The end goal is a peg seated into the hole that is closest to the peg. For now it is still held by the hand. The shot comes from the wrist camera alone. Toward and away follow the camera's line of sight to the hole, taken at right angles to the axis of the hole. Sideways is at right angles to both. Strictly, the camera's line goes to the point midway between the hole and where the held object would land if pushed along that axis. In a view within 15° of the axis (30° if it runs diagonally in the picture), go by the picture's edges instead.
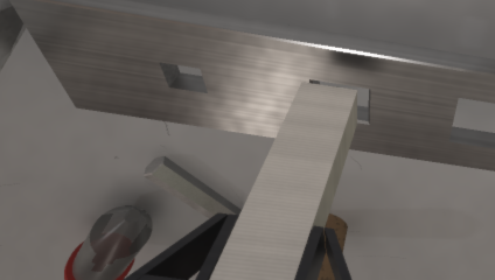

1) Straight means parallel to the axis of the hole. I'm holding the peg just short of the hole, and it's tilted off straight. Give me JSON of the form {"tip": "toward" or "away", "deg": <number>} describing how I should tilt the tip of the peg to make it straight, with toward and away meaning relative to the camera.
{"tip": "toward", "deg": 3}
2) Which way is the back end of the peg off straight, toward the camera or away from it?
Toward the camera, by 3°.
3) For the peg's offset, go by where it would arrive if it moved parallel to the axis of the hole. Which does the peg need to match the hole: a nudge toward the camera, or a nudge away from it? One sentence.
It needs a nudge away from the camera.
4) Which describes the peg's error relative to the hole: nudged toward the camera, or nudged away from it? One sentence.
It's nudged toward the camera.
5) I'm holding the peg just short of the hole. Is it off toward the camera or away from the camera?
It's off toward the camera.
